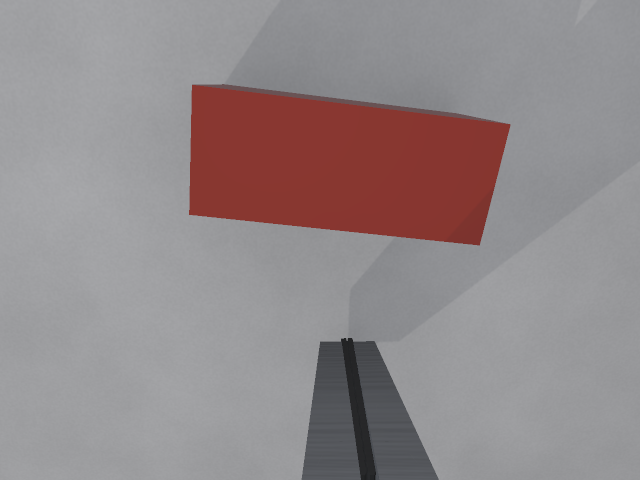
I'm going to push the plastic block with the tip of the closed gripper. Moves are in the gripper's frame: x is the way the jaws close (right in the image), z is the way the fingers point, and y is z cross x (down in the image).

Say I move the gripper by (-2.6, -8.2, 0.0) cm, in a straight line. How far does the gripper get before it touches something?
About 3.7 cm
